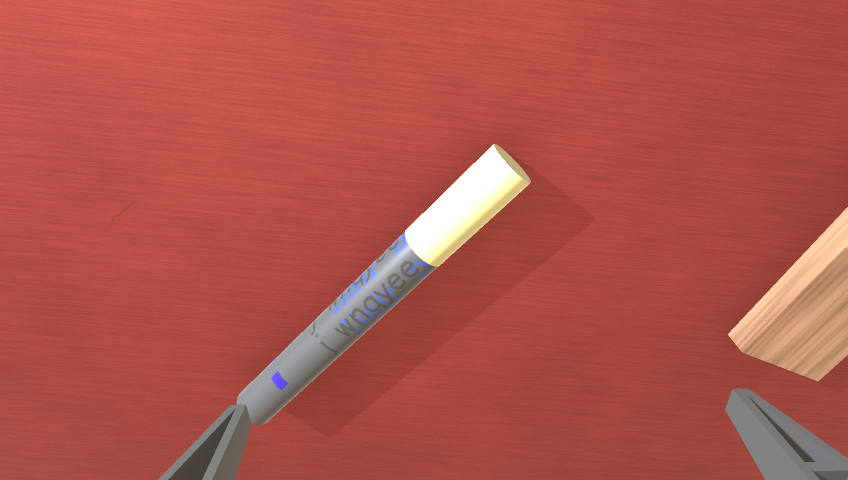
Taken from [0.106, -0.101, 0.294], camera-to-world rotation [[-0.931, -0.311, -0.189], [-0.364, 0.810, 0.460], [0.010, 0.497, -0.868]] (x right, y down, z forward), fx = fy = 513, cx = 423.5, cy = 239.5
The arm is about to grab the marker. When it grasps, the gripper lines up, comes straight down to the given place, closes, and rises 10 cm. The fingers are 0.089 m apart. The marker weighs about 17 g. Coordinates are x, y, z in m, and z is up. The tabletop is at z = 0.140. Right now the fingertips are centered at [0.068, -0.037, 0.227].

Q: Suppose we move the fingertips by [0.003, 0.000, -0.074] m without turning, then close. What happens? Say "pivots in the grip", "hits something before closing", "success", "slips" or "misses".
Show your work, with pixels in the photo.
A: Open fingertips: [305, 223] and [593, 213]
Their height above the table: 0.013 m
Way in: clear.
The fingers overlap it by 0.003 m from their tips.
They meet a corner or a slope.
That's too steep for friction to hold.
Answer: slips

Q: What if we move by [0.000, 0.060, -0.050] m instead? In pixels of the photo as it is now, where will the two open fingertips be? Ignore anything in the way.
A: [254, 413] and [529, 404]

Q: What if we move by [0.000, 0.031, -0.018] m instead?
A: [243, 439] and [608, 428]

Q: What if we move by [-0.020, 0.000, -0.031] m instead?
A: [365, 335] and [729, 323]
